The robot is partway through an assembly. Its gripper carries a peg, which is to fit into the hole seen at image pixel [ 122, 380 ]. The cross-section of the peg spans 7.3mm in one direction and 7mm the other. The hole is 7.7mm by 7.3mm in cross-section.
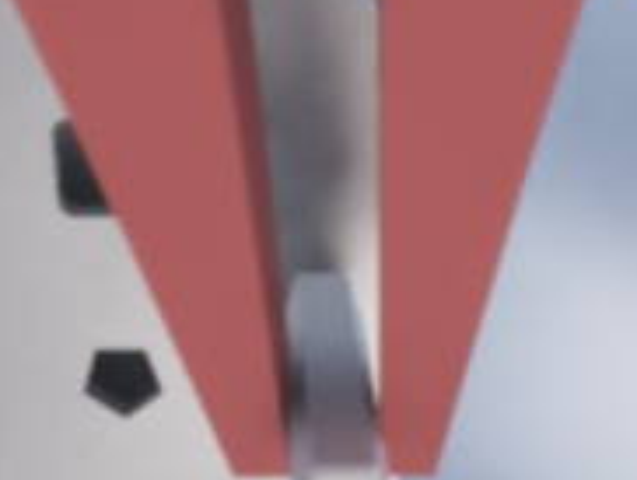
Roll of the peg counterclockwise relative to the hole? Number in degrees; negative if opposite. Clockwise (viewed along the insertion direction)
0

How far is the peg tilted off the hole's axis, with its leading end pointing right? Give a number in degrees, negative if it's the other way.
-3

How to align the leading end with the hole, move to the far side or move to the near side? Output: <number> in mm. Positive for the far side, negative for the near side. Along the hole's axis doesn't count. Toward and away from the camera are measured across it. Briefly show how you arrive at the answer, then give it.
Leading end at (322, 303), hole at (122, 380)
Gap along the axis ≈ 0.4 mm
Pushed straight in, it lands at (322, 302)
Its miss has a component of 112.8 px to the near side
Scale that way ≈ 9.92 px/mm
Offset = 112.8 / 9.92 = 11.4 mm
=> 11.4

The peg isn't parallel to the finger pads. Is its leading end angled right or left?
left

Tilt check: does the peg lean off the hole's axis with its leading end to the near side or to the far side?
far side

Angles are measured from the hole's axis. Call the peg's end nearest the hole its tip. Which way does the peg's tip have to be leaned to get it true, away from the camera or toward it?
Toward

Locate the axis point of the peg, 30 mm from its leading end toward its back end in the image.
(336, 429)

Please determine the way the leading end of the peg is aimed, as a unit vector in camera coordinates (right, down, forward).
[-0.08, -0.45, 0.89]

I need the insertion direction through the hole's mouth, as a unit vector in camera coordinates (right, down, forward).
[-0.02, -0.49, 0.87]

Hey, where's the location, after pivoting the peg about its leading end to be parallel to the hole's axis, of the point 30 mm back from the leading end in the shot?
(315, 448)

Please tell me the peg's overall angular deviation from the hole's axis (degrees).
4 degrees
